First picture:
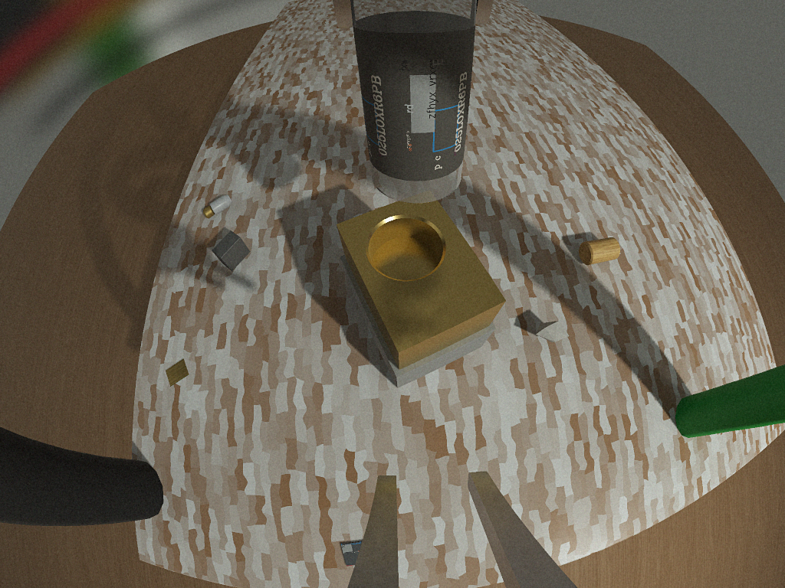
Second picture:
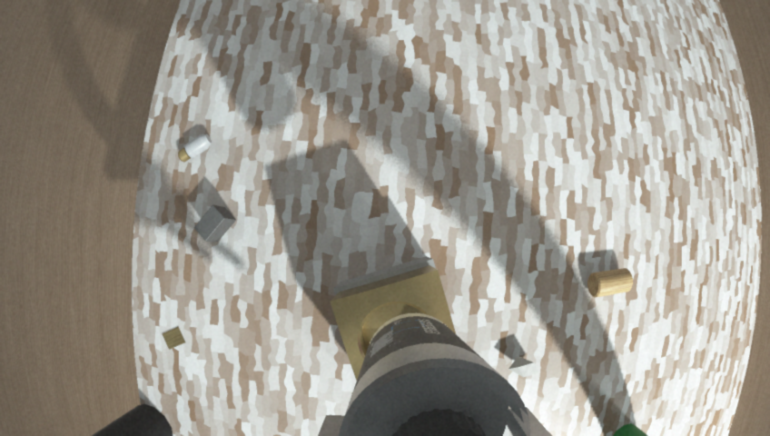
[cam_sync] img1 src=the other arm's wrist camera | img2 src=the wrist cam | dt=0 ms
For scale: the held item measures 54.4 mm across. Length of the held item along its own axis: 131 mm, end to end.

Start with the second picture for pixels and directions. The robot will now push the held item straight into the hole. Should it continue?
No. Tilt the held item's tail end 6 deg further from the camera, pivoting on its leading end. Shift the held item 8.6 mm to the left and 6.1 mm further from the camera. Then guide it straight in.
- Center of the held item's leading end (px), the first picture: (416,175)
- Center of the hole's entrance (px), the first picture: (405,245)
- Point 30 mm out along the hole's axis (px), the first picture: (406,221)
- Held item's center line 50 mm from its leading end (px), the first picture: (415,103)
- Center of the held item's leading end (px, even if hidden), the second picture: (413,357)
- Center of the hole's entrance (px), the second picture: (397,340)
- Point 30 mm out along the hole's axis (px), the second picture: (398,351)
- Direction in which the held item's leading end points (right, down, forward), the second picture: [0.02, 0.16, 0.99]
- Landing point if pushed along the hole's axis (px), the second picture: (407,330)
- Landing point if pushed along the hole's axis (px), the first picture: (413,236)

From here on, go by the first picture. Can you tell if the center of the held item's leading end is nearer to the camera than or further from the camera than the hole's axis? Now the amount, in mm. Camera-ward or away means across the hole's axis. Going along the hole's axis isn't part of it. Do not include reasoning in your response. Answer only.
Further, 8.7 mm
